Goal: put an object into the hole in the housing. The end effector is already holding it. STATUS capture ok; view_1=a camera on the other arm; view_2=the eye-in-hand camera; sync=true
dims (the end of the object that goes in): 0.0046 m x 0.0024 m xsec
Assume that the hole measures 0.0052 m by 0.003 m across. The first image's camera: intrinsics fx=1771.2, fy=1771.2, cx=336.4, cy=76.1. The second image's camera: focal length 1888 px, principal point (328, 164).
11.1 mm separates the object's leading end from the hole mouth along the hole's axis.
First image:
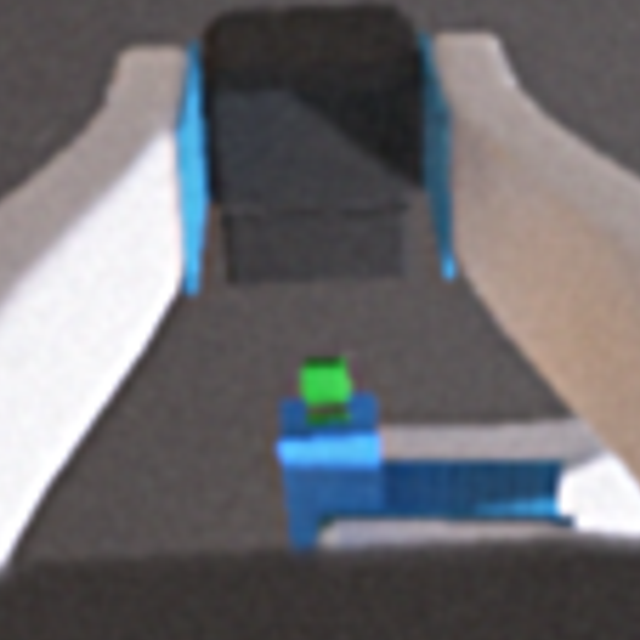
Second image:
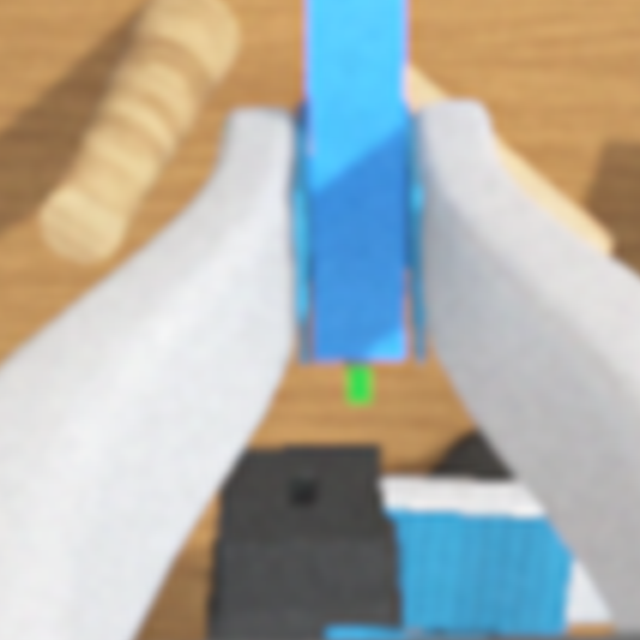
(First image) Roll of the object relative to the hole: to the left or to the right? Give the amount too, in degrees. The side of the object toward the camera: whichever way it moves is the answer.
Unclear from this view: somewhere between 5.0 degrees left and 27.0 degrees right. I'd look again from closer, or from another side.
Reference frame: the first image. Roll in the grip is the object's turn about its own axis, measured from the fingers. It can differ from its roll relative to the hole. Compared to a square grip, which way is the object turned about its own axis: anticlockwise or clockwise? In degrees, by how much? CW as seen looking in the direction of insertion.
Can't tell exactly from this view: somewhere between 14.0 degrees clockwise and 17.0 degrees anticlockwise. A closer look or another angle would help.
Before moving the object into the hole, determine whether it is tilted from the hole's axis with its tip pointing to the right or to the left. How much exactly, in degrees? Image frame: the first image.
2.2 degrees left
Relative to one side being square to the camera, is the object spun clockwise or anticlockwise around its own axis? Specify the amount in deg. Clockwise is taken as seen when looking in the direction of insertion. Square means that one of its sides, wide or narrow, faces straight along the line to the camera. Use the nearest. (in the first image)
Can't tell exactly from this view: probably between 38.0 degrees clockwise and 23.0 degrees anticlockwise. A closer look or another angle would help.
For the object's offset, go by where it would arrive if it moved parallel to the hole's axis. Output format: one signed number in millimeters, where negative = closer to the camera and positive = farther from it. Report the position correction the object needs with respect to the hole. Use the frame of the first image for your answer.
6
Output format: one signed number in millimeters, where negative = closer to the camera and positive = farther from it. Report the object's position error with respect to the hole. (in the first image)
-6
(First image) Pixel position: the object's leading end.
(323, 362)
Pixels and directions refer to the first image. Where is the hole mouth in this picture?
(317, 242)
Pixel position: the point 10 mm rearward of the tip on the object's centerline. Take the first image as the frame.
(330, 442)
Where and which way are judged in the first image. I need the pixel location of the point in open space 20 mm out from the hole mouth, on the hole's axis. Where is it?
(325, 401)
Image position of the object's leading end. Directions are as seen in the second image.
(358, 393)
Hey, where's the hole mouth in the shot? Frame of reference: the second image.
(301, 490)
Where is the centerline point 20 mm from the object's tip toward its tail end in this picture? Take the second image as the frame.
(356, 214)
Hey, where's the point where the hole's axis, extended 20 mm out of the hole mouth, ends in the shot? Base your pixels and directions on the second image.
(292, 316)
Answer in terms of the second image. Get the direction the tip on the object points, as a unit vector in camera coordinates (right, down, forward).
[0.01, 0.92, 0.40]
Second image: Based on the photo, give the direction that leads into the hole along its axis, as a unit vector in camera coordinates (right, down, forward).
[0.04, 0.93, 0.37]
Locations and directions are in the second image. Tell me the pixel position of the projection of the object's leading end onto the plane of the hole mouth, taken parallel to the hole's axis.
(361, 488)
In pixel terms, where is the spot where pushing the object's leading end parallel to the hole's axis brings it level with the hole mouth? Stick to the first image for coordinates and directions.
(319, 270)
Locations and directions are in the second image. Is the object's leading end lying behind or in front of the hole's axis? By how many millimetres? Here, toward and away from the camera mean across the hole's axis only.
0 mm
